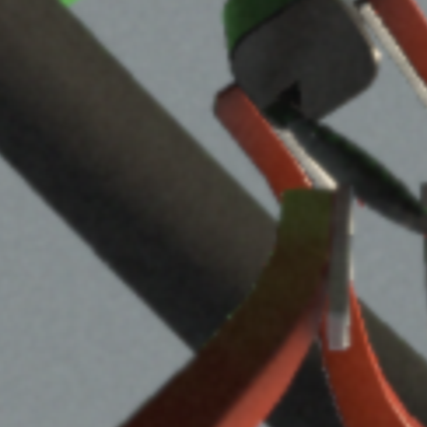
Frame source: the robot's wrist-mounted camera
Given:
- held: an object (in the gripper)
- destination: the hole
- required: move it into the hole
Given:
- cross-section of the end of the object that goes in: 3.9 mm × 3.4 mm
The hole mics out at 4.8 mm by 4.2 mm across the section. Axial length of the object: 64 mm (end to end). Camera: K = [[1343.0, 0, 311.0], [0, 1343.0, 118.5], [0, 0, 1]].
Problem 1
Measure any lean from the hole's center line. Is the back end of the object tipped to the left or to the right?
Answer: right

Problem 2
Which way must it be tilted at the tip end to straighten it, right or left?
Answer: right

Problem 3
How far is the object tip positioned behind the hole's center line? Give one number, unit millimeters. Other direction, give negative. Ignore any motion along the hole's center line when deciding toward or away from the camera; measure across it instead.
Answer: 0.1

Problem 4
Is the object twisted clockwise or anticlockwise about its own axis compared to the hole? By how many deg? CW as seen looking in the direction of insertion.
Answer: Unclear from this view: probably between 14° clockwise and 23° anticlockwise. I'd look again from closer, or from another side.

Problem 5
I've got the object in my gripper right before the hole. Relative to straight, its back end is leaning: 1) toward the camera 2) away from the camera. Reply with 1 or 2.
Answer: 1

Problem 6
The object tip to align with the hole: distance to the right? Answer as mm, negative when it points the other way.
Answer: 3.3

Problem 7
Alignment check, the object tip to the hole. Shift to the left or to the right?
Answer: right
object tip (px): [273, 109]
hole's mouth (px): [291, 95]
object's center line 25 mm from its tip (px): [322, 146]
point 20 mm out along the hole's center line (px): [303, 143]
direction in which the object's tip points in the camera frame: [-0.30, -0.21, 0.93]
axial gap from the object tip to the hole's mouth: 4.2 mm
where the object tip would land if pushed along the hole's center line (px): [271, 100]
